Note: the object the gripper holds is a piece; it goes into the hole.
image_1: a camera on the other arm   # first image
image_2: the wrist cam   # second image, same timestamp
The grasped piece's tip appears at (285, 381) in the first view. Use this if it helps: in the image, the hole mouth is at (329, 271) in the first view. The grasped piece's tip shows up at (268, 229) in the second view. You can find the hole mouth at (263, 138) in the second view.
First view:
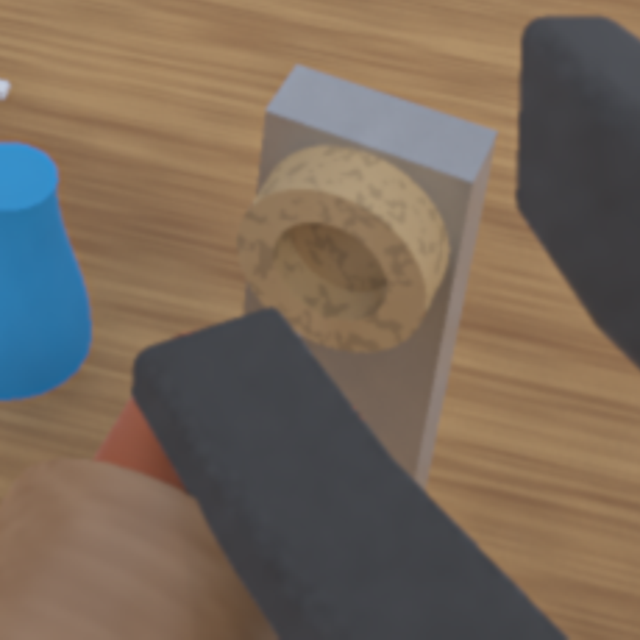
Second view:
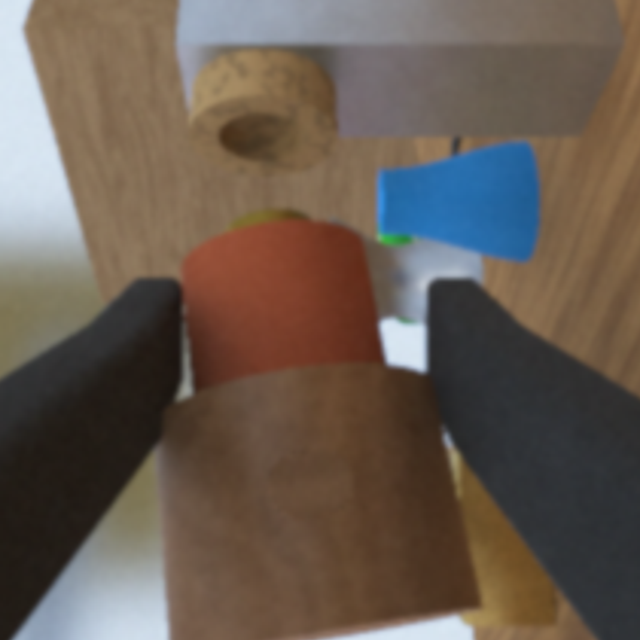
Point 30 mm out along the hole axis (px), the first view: (251, 411)
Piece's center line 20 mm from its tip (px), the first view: (223, 498)
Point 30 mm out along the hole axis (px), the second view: (259, 274)
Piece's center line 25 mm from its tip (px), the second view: (287, 356)
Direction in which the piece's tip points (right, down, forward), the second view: [-0.15, -0.87, 0.47]
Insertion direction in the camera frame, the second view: [0.00, -0.87, 0.50]
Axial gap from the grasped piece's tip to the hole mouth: 21.5 mm
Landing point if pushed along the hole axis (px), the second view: (270, 133)
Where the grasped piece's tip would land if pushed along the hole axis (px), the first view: (339, 283)
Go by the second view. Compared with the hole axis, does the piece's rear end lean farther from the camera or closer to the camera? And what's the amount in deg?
1° farther
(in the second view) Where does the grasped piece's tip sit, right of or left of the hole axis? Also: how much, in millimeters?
1.4 mm right
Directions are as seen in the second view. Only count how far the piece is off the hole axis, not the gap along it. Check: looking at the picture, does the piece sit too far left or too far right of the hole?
Too far right
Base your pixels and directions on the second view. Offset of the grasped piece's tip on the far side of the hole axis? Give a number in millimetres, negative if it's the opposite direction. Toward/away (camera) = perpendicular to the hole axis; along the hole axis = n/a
-1.9
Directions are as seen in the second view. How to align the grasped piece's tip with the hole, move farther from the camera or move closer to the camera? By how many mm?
1.9 mm farther
